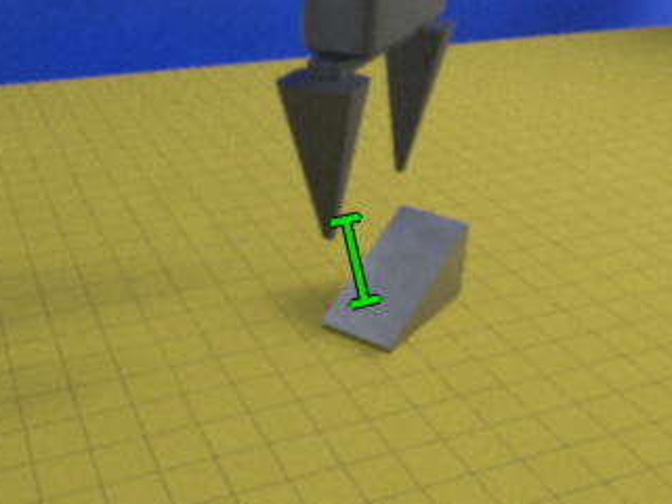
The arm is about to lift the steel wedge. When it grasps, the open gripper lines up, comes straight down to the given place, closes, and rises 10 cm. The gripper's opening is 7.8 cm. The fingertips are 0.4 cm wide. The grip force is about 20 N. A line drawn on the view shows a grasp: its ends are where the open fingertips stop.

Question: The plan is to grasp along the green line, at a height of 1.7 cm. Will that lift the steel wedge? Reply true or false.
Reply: false
